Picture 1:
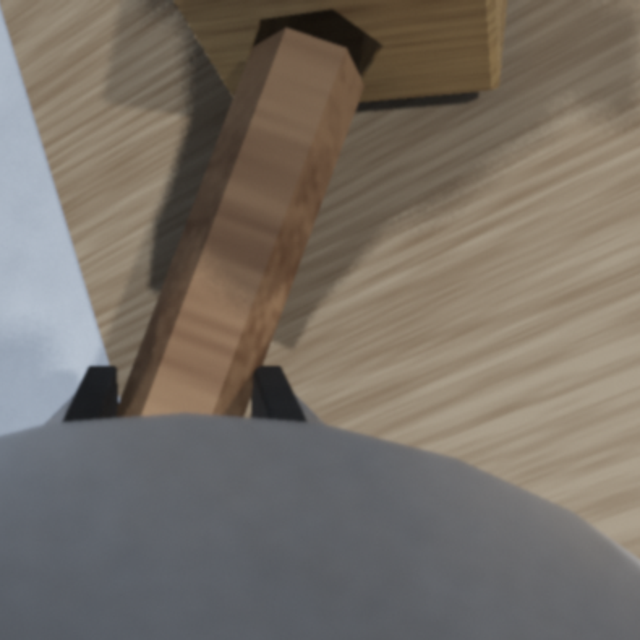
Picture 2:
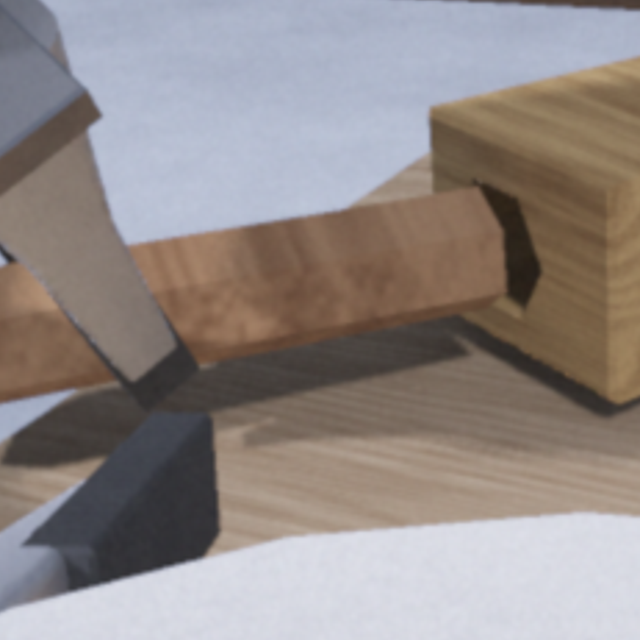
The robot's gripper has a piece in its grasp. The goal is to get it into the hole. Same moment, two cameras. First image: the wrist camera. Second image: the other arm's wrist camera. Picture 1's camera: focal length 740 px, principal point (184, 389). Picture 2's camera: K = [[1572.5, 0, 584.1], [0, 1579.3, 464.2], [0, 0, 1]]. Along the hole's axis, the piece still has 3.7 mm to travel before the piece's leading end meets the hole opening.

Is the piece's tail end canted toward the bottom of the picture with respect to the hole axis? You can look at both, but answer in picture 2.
No

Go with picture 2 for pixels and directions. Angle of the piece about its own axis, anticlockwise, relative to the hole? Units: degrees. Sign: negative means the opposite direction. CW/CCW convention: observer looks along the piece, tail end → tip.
-24

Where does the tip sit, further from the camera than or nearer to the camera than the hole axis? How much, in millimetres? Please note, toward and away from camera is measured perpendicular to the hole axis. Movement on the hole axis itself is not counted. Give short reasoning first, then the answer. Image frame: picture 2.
Picture 2: tip at (482, 248), hole at (497, 248)
Picture 1: tip at (308, 66), hole at (311, 54)
Let g be the gap along the axis, d the offset away from picture 2's camera, and s the offset downward in picture 2
s ≈ -1.0 mm
In picture 2 it looks 2.9 mm out along the axis: 0.85 g + 0.53 d = 2.9
In picture 1 it looks -0.4 mm across the axis (right is positive): -0.7 d + 0.71 s = -0.4
Solving: g = 3.7 mm, d = -0.4 mm
Final answer: 0.4 mm nearer

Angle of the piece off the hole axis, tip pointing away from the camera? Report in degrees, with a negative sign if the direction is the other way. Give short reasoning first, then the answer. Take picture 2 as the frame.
If it were straight, the piece would be seen about 58° from end-on
It's seen about 69° from end-on
Its tail end leans 69 - 58 = 11° further from the camera, so its tip points nearer to the camera
Final answer: -11
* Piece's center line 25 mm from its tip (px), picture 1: (268, 172)
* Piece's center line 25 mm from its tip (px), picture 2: (366, 269)
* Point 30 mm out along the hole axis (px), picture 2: (373, 287)
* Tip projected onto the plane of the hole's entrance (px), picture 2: (496, 244)
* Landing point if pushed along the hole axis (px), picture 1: (310, 51)

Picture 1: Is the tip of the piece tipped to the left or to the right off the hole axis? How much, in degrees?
12 degrees right

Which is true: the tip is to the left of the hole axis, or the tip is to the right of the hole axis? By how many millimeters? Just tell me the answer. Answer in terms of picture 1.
0.4 mm left
